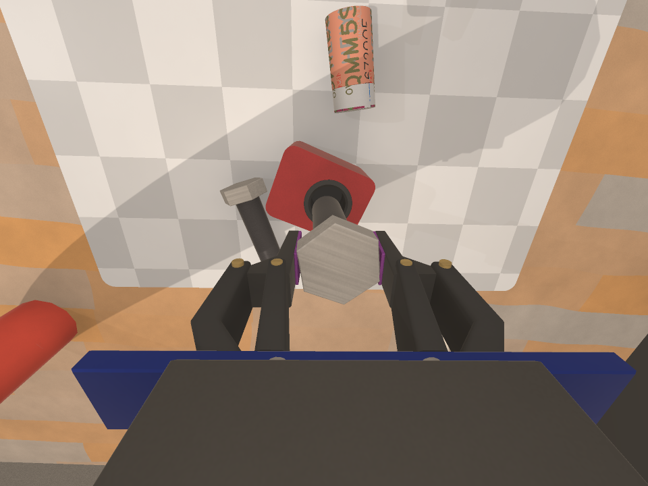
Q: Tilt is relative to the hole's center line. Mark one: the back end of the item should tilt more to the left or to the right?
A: left

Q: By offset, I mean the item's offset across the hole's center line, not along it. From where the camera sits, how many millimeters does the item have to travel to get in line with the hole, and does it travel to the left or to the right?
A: 1.7 mm, to the right

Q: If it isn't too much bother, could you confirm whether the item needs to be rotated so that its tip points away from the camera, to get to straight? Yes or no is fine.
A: No

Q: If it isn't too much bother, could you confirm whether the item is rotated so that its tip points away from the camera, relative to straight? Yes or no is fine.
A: Yes

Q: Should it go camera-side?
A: Yes.

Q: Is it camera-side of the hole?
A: No.
